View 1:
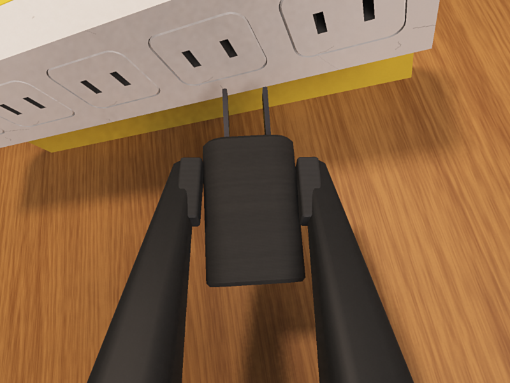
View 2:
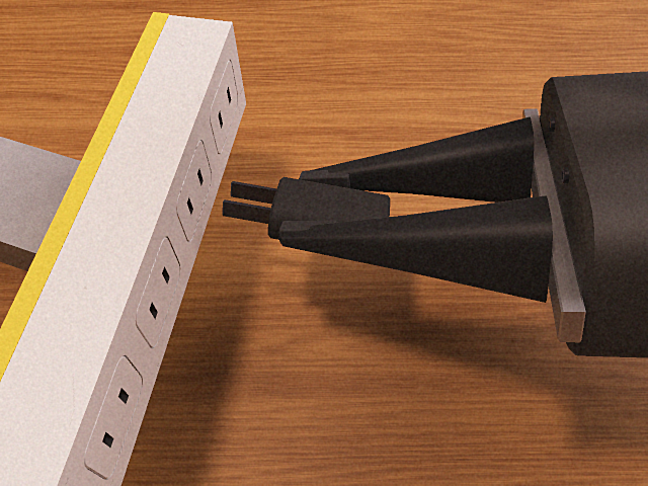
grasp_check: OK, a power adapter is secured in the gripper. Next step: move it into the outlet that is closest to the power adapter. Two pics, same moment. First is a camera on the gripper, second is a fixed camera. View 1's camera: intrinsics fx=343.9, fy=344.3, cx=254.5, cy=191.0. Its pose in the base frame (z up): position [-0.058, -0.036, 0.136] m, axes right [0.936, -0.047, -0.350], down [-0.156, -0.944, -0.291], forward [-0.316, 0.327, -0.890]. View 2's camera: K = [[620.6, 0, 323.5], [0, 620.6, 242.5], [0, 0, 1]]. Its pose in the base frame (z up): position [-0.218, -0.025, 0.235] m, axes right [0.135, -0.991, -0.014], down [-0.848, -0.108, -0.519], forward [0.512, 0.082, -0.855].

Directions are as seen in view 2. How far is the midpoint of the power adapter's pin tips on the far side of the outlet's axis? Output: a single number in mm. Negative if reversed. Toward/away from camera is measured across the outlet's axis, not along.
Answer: +13.5
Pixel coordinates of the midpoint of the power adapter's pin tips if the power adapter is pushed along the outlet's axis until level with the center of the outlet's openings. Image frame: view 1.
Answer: (244, 71)
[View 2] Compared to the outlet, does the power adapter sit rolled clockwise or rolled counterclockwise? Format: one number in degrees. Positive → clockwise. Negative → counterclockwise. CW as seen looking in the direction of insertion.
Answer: +21.2
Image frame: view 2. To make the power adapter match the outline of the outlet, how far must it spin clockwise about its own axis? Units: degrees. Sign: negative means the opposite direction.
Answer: -21.2
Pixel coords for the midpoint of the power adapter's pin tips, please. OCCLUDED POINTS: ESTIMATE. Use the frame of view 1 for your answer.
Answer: (244, 92)
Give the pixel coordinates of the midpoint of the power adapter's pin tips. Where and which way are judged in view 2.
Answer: (226, 198)
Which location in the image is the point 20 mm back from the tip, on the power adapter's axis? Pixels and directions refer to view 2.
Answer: (279, 207)
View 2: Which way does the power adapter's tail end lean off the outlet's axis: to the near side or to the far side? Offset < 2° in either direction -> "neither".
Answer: Far side
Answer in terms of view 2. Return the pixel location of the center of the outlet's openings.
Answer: (195, 191)
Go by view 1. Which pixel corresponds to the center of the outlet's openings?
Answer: (209, 54)
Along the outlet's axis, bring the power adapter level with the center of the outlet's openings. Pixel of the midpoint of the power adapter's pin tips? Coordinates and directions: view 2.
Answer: (206, 195)
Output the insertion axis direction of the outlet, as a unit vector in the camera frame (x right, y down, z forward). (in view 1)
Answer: [-0.01, -0.95, 0.31]
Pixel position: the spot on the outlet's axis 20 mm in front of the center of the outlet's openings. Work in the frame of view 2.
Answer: (250, 199)
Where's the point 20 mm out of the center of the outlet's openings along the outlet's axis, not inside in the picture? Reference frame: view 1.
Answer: (207, 111)
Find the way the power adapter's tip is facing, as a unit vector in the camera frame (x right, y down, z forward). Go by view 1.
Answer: [-0.06, -0.97, 0.23]
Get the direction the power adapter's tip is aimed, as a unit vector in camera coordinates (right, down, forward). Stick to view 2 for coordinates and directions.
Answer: [-0.98, -0.17, 0.01]
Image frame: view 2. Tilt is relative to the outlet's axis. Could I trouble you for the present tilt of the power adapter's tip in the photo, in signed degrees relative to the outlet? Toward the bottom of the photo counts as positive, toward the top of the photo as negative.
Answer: -2.1°
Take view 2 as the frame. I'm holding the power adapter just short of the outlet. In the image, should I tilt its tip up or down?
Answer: Down
